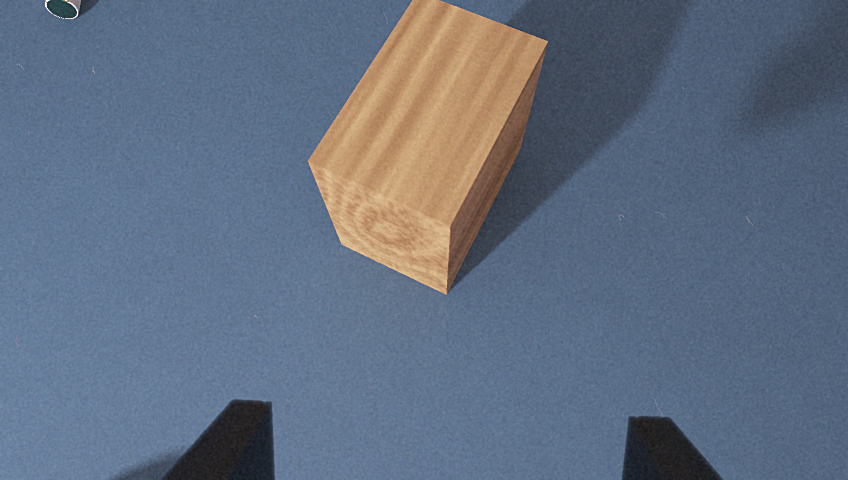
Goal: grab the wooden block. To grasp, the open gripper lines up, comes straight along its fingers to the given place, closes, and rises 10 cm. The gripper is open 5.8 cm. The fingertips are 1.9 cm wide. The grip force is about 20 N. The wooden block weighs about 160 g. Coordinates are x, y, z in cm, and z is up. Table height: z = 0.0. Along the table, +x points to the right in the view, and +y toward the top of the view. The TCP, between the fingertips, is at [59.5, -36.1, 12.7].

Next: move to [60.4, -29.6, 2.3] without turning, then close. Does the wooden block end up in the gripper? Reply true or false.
false
